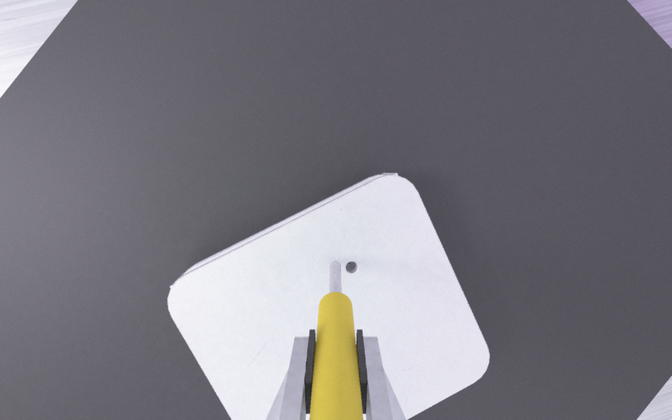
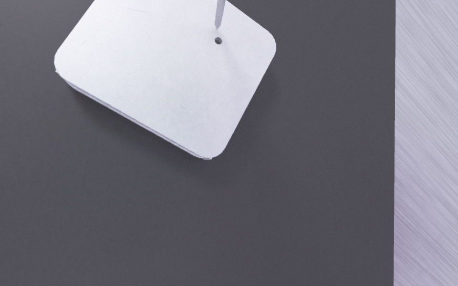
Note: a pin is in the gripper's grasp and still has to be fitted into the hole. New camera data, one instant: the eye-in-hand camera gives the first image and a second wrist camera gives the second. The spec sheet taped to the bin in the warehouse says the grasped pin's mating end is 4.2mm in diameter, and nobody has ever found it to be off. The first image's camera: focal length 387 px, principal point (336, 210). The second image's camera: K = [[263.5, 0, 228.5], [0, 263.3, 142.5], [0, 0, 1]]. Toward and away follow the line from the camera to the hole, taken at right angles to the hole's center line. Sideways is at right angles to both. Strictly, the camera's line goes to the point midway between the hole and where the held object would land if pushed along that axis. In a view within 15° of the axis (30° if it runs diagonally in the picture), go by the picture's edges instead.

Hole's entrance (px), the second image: (218, 40)
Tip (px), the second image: (216, 29)
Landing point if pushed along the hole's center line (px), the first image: (335, 260)
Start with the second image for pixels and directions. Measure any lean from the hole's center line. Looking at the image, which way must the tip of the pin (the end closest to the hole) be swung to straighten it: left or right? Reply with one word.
left
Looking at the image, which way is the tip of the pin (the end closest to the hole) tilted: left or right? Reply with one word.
right
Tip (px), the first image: (335, 260)
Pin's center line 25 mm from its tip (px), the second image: (220, 5)
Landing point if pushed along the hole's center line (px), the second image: (216, 29)
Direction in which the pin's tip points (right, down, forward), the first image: [0.00, -0.23, 0.97]
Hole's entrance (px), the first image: (351, 267)
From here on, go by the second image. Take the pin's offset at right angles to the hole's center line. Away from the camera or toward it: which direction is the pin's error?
Away from the camera.
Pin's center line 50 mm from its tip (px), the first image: (335, 327)
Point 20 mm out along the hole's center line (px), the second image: (228, 25)
